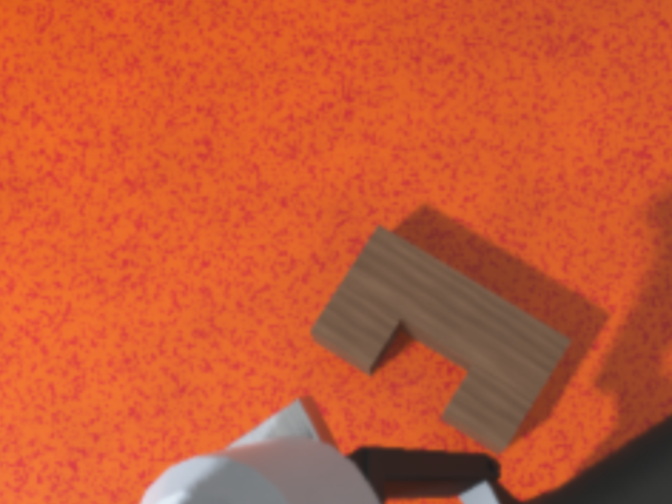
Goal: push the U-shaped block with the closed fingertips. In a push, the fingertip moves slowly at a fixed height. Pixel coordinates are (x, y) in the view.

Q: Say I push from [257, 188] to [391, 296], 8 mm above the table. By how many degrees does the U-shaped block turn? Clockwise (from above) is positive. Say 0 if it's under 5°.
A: 0
